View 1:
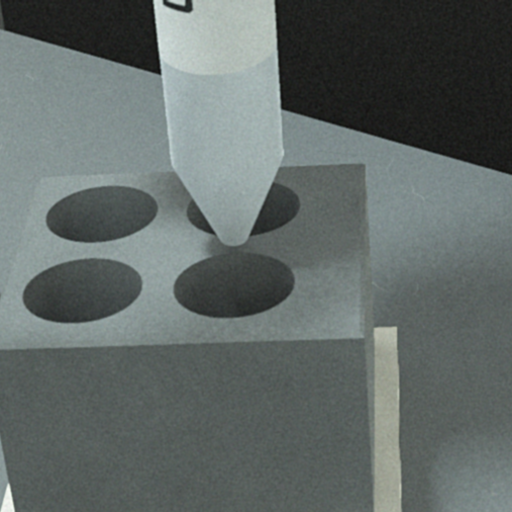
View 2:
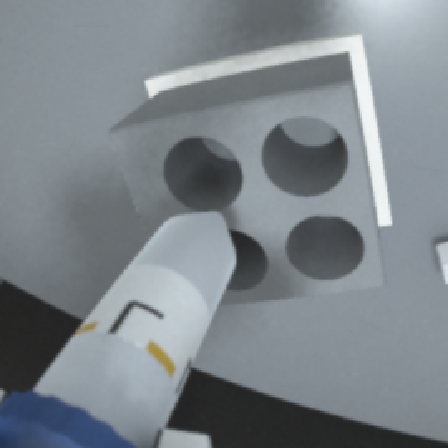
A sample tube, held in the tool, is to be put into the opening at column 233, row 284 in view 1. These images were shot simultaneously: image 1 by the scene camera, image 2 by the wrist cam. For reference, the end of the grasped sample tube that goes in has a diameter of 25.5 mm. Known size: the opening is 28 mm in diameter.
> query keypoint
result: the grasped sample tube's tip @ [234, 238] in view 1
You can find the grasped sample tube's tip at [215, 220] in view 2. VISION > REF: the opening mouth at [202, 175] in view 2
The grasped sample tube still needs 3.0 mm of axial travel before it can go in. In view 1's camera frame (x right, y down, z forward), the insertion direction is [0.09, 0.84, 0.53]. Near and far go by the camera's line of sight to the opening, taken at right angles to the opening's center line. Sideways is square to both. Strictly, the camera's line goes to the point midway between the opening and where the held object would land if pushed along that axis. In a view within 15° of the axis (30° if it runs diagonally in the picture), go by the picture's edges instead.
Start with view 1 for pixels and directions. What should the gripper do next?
Swing the sample tube's back end 5° farther from the camera, pivoting on its tip. Move the sample tube 1.1 mm left and 15.6 mm closer to the camera. Then slide it straight in.

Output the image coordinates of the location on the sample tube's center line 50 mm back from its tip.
[218, 51]

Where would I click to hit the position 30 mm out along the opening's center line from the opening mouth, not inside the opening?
[222, 168]

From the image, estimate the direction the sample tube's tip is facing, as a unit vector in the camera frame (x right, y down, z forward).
[0.08, 0.79, 0.60]

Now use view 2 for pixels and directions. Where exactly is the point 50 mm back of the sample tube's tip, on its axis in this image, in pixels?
[162, 305]

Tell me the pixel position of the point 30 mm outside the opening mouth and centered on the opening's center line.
[174, 220]

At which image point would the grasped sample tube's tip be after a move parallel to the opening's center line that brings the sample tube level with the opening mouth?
[217, 215]

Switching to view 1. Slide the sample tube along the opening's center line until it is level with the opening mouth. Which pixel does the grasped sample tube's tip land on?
[235, 249]

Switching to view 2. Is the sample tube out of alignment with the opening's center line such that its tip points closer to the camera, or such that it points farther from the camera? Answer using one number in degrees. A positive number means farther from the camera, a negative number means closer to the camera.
3

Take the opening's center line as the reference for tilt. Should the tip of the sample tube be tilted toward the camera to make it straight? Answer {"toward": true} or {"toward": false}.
{"toward": true}

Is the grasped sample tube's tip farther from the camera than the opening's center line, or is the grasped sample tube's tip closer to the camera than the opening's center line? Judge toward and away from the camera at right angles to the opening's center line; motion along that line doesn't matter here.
farther

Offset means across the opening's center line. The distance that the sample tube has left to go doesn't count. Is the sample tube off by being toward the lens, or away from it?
Away from the lens, 11.1 mm.
